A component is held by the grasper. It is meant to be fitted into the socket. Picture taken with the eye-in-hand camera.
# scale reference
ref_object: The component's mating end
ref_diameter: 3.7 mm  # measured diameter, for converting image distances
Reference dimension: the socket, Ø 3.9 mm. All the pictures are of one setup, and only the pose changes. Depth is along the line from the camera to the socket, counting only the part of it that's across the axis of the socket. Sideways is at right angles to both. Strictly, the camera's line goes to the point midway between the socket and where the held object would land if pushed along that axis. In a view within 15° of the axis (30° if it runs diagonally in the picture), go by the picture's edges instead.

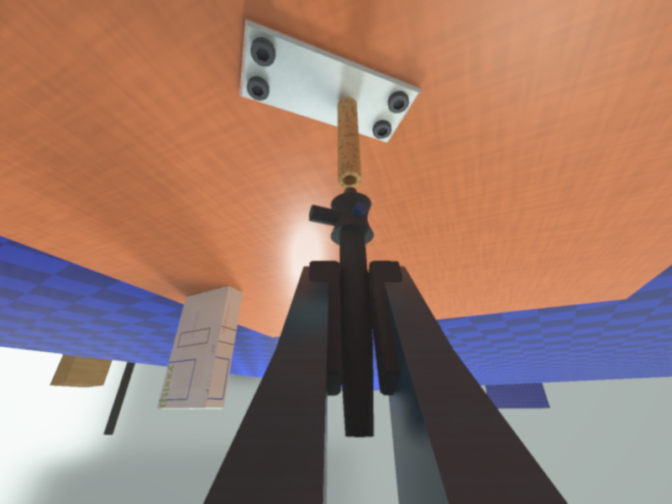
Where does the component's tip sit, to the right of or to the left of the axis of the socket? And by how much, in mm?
right, 0.1 mm
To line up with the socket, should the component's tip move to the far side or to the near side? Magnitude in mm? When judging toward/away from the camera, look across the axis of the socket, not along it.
far side, 0.1 mm
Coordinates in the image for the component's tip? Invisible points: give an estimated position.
(350, 190)
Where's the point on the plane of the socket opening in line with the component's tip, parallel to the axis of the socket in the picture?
(350, 180)
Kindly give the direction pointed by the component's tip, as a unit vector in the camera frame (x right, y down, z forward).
[0.00, -0.87, 0.49]

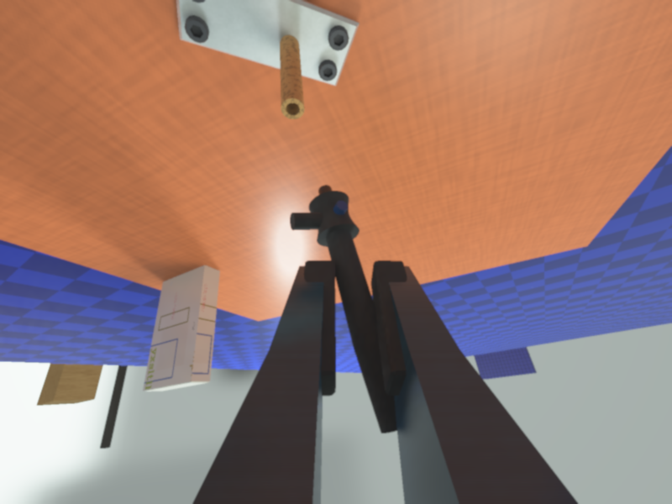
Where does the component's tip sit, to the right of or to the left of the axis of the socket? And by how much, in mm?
right, 6.9 mm
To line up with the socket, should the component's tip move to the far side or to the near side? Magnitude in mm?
near side, 5.4 mm
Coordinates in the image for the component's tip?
(324, 189)
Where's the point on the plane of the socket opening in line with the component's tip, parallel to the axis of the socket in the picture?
(317, 124)
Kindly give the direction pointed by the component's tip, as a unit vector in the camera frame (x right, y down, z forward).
[-0.25, -0.88, 0.41]

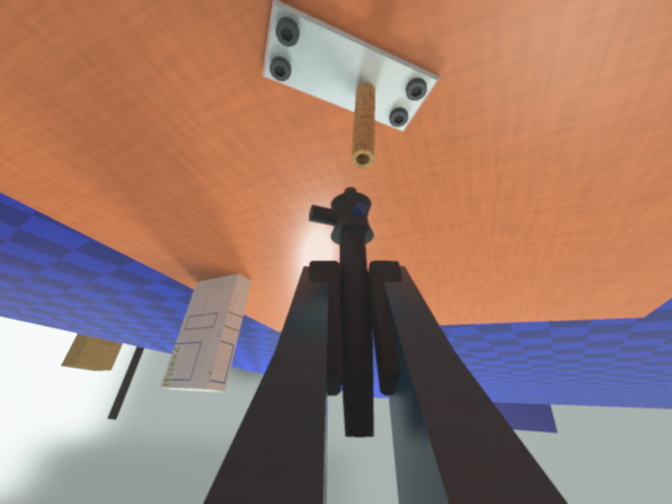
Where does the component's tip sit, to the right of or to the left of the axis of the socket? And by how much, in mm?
left, 2.9 mm
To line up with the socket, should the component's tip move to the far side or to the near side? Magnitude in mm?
near side, 1.8 mm
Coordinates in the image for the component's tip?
(350, 190)
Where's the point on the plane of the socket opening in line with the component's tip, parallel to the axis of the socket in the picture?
(352, 163)
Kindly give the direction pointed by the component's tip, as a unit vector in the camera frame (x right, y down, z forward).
[0.00, -0.87, 0.49]

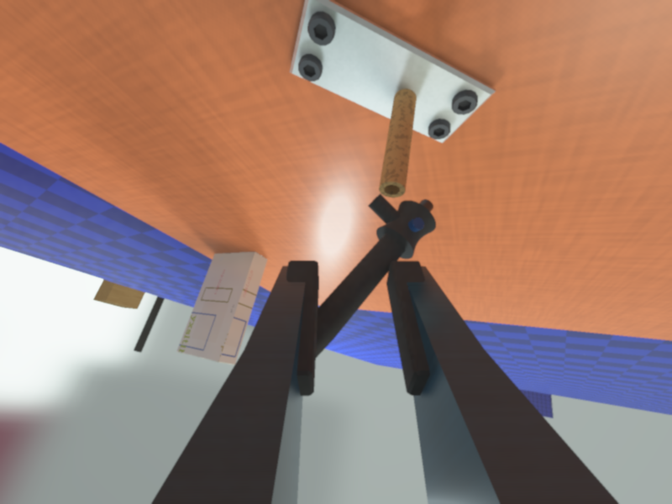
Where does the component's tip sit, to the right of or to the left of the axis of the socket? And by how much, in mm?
right, 9.1 mm
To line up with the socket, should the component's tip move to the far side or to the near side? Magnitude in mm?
near side, 3.8 mm
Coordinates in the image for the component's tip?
(427, 204)
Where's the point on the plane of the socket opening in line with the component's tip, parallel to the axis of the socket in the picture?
(427, 201)
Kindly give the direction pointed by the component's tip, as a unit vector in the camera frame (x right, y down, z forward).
[0.65, -0.70, 0.31]

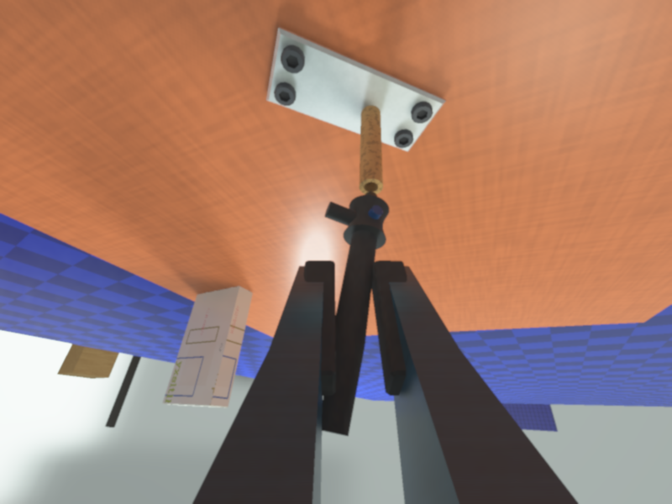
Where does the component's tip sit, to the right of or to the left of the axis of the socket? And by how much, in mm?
0.0 mm
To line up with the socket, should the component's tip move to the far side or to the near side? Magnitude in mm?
0.0 mm
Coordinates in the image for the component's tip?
(371, 195)
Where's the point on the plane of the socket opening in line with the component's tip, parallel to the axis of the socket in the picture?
(371, 187)
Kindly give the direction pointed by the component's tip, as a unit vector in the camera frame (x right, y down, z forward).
[0.18, -0.83, 0.53]

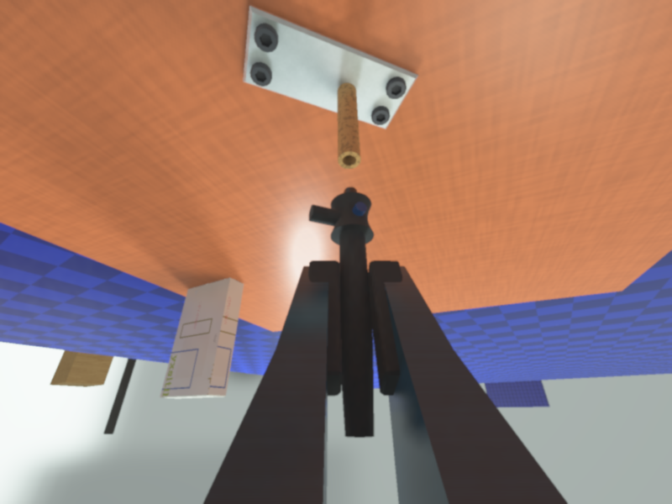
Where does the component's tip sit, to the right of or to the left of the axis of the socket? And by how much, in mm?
0.0 mm
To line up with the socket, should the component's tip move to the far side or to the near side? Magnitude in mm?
0.0 mm
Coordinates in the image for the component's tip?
(350, 190)
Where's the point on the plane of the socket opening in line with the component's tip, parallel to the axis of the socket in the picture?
(349, 160)
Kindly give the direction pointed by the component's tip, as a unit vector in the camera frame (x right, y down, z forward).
[0.00, -0.87, 0.49]

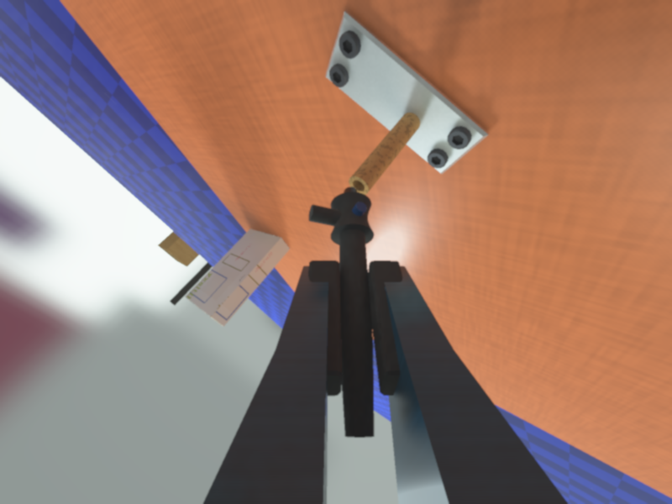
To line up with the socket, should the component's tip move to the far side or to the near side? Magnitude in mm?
far side, 2.5 mm
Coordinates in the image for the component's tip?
(350, 190)
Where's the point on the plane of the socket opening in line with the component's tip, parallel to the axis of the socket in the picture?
(359, 179)
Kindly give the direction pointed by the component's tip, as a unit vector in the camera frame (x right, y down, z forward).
[0.00, -0.87, 0.49]

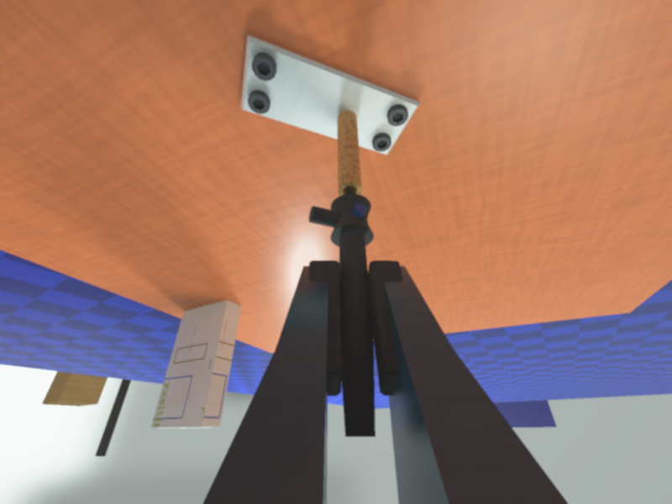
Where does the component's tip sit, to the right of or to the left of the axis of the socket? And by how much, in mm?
0.0 mm
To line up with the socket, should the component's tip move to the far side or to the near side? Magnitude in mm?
0.0 mm
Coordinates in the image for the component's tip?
(350, 193)
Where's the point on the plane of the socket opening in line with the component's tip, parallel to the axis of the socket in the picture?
(350, 191)
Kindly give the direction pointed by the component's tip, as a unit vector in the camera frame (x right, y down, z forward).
[0.00, -0.85, 0.53]
